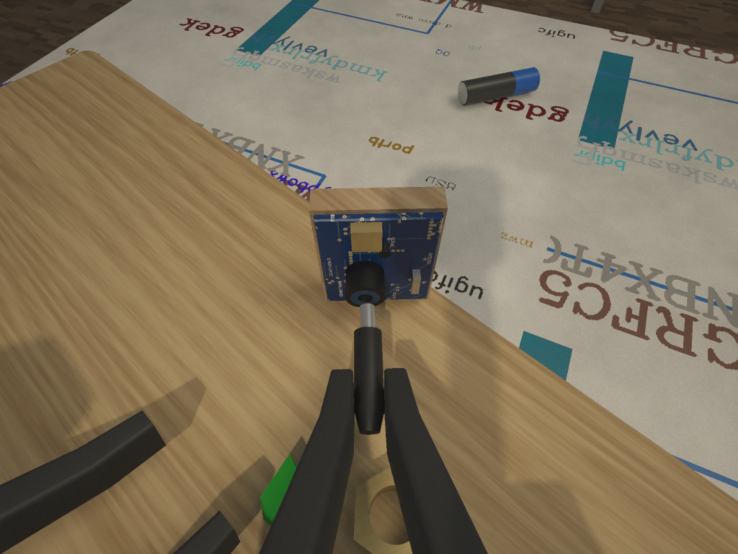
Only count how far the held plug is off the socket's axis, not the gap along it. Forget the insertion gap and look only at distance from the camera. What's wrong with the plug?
Too close to the camera.
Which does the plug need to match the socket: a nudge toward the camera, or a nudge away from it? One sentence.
It needs a nudge away from the camera.
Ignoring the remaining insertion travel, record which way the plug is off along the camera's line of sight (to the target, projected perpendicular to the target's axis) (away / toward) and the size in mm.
Toward, 2.3 mm
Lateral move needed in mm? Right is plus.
-0.6 mm
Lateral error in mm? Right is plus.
0.6 mm
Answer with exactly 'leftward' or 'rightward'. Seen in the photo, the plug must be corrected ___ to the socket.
leftward
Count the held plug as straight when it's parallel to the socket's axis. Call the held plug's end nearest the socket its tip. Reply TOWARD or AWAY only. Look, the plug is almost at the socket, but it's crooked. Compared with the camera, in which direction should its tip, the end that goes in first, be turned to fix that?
AWAY
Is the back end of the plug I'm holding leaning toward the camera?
No.
